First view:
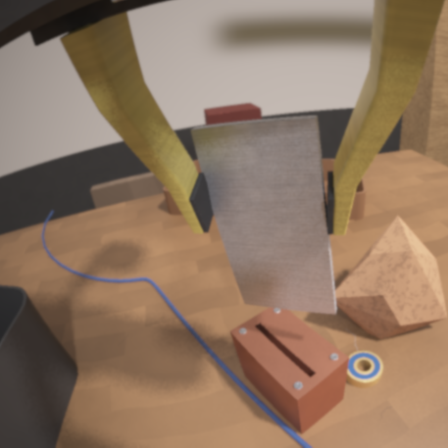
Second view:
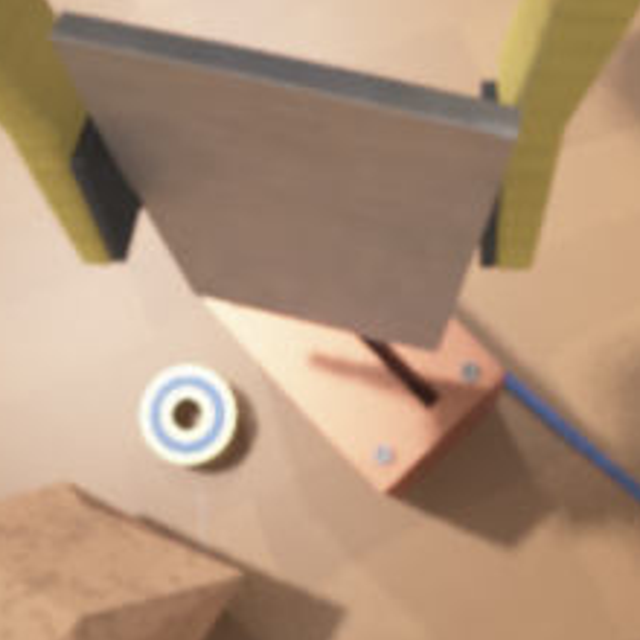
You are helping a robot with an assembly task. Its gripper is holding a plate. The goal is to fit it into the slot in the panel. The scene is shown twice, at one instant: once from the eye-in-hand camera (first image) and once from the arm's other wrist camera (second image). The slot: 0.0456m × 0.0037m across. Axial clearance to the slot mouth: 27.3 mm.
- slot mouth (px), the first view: (282, 348)
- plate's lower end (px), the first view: (288, 307)
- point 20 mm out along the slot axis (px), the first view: (279, 324)
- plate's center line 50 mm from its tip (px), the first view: (268, 218)
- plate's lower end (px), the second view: (316, 317)
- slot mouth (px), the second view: (358, 325)
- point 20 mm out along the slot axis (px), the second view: (347, 301)
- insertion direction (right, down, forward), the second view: [0.01, 0.35, 0.94]
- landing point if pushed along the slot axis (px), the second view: (335, 347)
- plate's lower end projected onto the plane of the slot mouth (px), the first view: (292, 341)
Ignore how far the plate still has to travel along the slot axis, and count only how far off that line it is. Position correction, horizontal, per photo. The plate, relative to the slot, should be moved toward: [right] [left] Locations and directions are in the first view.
Left
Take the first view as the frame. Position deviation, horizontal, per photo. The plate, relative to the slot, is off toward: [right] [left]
Right
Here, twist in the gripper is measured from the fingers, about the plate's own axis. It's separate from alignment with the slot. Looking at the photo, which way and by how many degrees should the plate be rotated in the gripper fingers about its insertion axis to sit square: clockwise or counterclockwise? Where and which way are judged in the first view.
counterclockwise, 11.4°
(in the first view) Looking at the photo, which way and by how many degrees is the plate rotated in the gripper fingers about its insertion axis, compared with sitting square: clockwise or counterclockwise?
clockwise, 11.4°
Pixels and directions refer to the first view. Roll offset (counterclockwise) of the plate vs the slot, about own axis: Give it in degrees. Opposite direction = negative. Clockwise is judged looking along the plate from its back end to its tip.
33.6
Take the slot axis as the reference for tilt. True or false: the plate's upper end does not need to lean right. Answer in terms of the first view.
false
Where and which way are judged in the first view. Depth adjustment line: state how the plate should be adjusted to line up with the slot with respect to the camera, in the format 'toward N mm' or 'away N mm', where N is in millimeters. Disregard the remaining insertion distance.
toward 4.0 mm
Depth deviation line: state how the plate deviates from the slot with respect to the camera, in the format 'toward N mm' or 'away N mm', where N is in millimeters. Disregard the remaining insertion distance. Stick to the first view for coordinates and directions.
away 4.0 mm
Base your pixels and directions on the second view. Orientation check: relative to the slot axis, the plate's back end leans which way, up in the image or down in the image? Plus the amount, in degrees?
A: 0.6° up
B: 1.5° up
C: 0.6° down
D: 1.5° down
B
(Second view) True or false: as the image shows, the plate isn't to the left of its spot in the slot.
False
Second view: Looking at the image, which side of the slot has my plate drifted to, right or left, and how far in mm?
Left, 4.6 mm
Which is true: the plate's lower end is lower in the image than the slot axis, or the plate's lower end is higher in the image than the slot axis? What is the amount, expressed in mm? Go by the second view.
lower, 4.8 mm
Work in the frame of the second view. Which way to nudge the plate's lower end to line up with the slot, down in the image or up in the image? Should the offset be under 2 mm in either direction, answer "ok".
up
